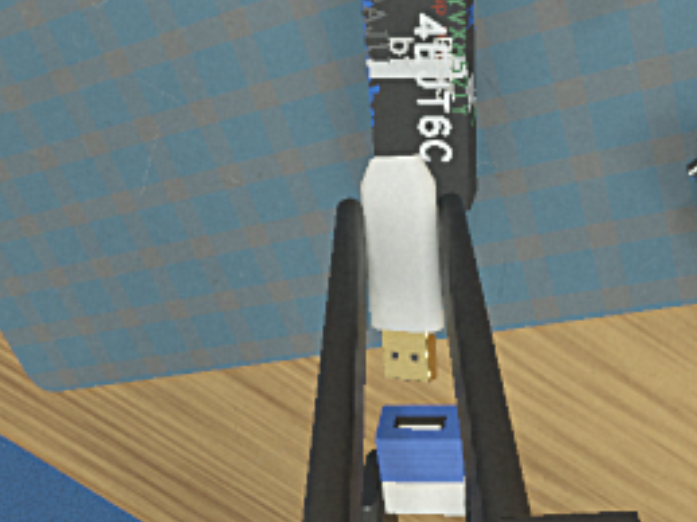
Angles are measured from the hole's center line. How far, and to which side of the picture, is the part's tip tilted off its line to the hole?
2° to the left

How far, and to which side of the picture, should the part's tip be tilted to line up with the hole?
2° to the right

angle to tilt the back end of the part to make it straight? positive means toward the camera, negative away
+17°
